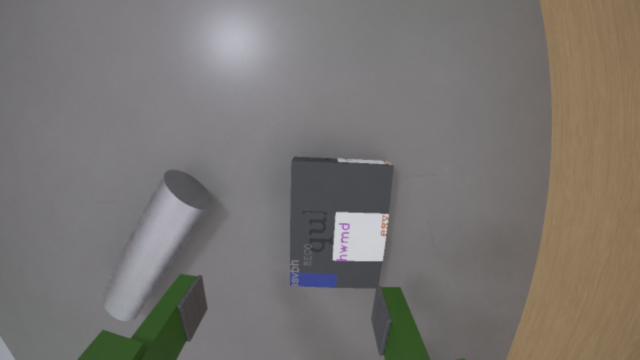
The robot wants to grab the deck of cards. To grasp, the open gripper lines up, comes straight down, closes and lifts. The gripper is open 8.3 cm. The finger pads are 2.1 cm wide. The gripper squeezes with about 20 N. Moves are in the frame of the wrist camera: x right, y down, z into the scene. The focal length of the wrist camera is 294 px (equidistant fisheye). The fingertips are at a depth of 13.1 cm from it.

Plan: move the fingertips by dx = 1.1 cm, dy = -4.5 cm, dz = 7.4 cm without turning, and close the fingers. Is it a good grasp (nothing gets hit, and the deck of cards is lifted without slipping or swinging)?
No.
